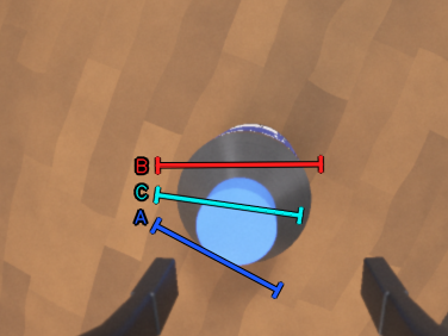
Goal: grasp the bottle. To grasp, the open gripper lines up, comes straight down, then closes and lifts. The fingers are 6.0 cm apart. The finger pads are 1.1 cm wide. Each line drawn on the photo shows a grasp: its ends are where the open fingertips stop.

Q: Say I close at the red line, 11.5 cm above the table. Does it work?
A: No
